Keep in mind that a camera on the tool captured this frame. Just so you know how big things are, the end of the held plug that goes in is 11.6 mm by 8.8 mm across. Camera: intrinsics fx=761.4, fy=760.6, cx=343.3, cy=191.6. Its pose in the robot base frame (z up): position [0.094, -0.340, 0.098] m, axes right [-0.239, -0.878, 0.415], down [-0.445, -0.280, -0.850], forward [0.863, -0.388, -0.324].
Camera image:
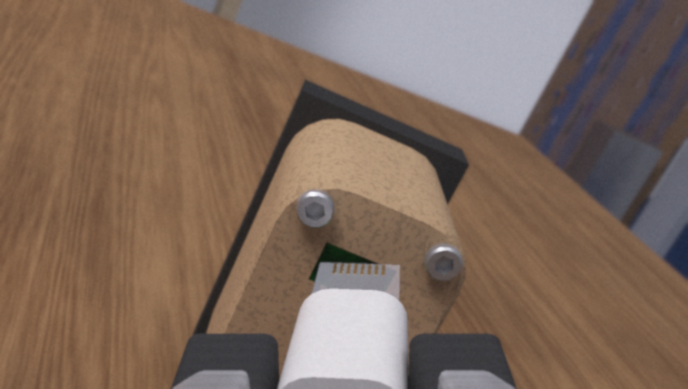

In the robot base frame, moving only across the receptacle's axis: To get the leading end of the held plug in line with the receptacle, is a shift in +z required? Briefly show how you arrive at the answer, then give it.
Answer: Move right ≈ -1.1 mm, along [-0.24, -0.86, 0.45]
Move away from the camera ≈ 2.3 mm, along [-0.12, -0.43, -0.90]
z: -1.1 × 0.45 + 2.3 × -0.9 = -2.6 mm
Final answer: no

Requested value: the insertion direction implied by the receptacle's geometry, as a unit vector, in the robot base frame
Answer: [0.96, -0.26, 0.00]

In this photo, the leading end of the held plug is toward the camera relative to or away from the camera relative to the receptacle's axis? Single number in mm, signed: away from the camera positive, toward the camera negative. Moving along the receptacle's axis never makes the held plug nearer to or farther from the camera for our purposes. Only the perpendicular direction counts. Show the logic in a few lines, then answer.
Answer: Tip at (359, 283), receptacle at (352, 275)
Gap along the axis ≈ 7.3 mm
Pushed straight in, it lands at (358, 261)
Its miss has a component of 13.2 px toward the camera
Scale that way ≈ 5.73 px/mm
Offset = 13.2 / 5.73 = 2.3 mm
Final answer: -2.3

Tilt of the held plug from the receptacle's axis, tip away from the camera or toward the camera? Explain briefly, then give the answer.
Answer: Tip at (359, 283)
20 mm back along its center line: (350, 353)
If it were straight, that would be at (363, 359)
The difference has a component of 6.2 px toward the camera
At about 6.99 px/mm, that's 6.2 / 6.99 = 0.9 mm
Its tail end leans asin(0.9 / 20) = 3° that way, so its tip points away from the camera
Final answer: away

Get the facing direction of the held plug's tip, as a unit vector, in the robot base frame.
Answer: [0.94, -0.35, -0.01]

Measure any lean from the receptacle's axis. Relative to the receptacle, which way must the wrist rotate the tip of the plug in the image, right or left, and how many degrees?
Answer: Left, 4 degrees

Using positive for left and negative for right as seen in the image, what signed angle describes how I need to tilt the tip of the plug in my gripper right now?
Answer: 4°

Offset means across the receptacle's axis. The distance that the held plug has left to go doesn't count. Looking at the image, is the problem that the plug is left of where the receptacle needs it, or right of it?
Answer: It's right of it.

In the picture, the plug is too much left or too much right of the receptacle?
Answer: Too much right

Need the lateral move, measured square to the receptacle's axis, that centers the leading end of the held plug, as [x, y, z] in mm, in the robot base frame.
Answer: [0.0, -0.1, -2.5]

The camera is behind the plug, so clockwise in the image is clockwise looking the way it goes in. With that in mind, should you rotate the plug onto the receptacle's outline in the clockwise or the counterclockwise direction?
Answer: Rotate it in the clockwise direction.
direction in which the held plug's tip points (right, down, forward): [0.08, -0.32, 0.95]
